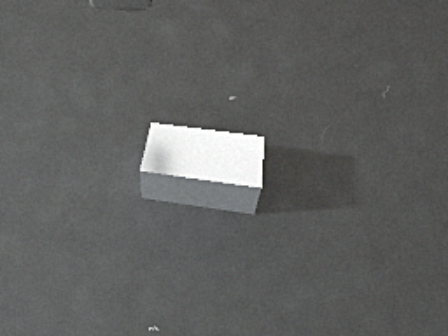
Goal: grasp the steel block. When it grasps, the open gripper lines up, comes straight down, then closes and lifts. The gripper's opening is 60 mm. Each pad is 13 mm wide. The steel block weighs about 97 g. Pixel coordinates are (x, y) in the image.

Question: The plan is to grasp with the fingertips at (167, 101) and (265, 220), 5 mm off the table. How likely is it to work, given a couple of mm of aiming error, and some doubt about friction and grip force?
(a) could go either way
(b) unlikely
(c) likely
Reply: c
